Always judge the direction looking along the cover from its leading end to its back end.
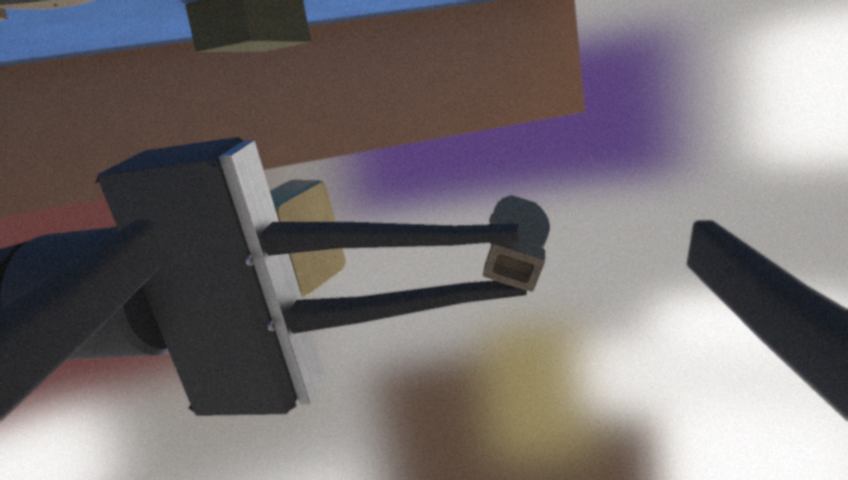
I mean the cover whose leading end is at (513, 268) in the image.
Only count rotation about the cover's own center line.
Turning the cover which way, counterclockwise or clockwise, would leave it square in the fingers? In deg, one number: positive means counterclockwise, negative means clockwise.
+25
